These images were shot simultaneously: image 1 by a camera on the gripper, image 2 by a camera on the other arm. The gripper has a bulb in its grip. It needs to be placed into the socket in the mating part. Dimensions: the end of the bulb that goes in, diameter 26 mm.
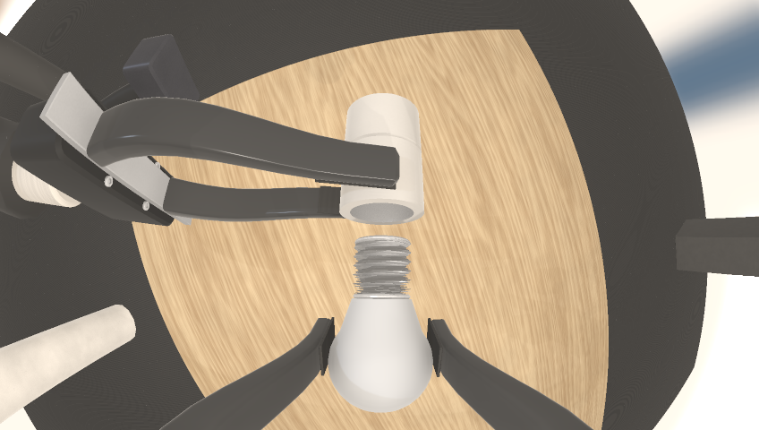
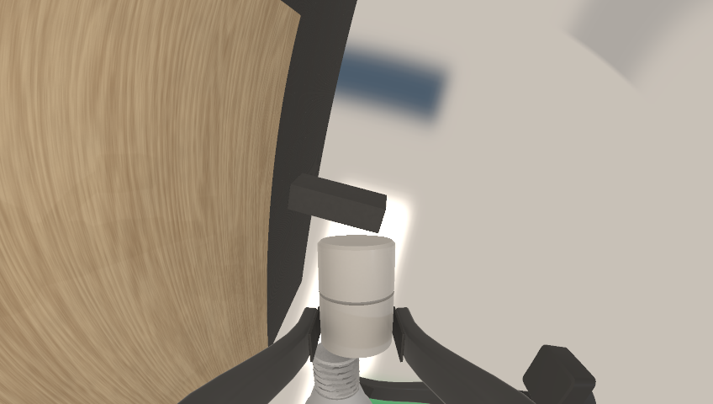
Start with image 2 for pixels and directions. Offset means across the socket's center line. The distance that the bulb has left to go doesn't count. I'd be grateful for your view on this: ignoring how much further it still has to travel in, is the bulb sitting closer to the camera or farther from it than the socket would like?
farther

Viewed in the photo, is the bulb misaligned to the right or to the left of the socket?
Left

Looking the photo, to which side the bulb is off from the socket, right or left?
Left
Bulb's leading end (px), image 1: [382, 241]
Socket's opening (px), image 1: [381, 213]
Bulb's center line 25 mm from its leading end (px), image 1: [381, 296]
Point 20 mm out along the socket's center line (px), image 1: [381, 261]
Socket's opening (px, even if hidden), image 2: [356, 338]
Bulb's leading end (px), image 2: [335, 350]
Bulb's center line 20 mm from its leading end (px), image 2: [336, 377]
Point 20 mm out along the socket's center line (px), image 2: [356, 368]
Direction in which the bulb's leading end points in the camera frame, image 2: [-0.01, -1.00, -0.01]
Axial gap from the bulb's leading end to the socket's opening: 9.4 mm
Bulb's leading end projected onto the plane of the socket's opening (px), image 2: [334, 335]
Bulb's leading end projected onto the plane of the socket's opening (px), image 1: [382, 221]
